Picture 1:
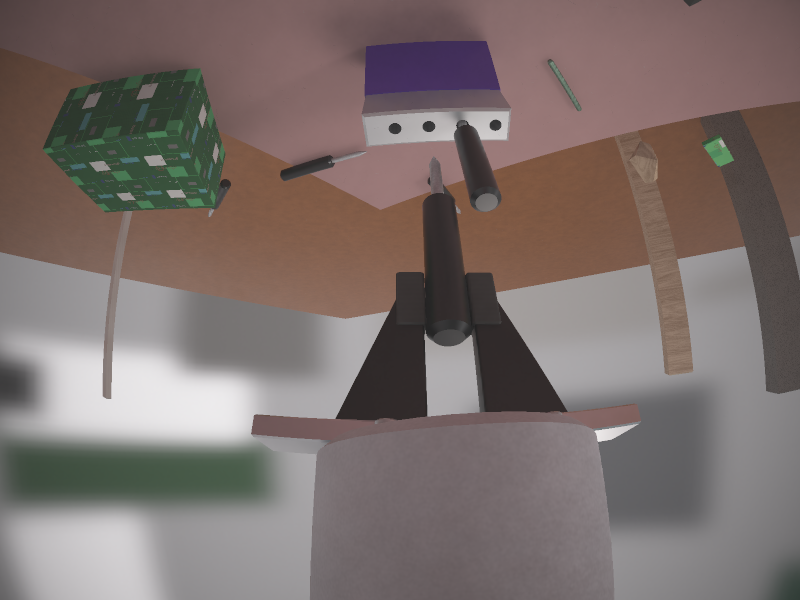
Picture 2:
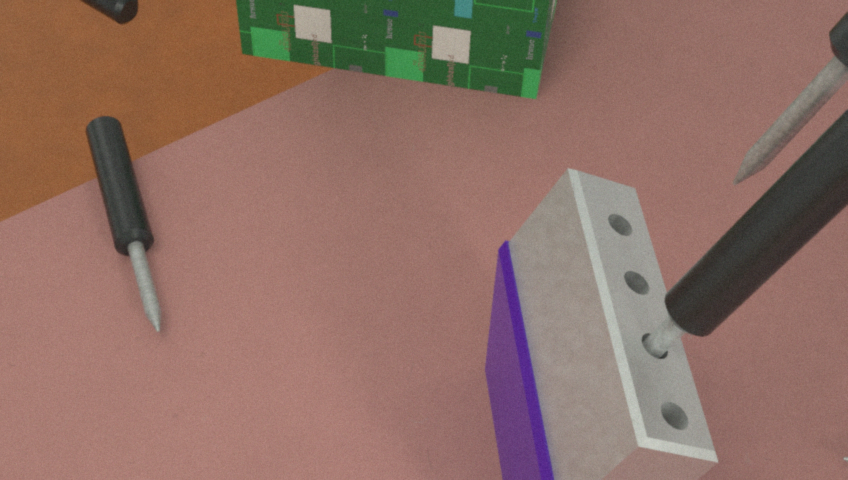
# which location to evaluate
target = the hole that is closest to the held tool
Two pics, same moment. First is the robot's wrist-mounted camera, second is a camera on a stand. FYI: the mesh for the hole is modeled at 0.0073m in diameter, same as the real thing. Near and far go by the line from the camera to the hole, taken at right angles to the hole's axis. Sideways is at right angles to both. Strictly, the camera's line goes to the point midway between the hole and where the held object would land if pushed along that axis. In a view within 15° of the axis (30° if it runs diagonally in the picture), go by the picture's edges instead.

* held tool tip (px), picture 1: [433, 156]
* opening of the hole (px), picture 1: [428, 126]
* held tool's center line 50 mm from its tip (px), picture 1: [440, 222]
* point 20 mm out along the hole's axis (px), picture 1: [431, 142]
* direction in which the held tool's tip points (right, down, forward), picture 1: [0.02, -0.79, 0.61]
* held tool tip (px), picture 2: [733, 184]
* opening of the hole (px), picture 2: [636, 282]
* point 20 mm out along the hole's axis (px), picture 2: [685, 230]
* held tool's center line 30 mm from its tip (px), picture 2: [823, 86]
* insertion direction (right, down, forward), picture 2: [-0.45, 0.62, 0.64]
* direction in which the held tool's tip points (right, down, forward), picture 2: [-0.45, 0.64, 0.62]
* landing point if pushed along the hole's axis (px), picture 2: [639, 283]
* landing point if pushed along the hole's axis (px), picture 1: [428, 125]
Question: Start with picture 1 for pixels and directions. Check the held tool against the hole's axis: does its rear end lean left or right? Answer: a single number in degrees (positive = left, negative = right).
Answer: 1
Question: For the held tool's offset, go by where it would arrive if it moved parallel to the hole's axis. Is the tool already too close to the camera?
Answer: Yes
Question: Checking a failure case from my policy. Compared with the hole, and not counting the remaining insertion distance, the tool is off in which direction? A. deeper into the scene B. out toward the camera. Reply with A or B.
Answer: B
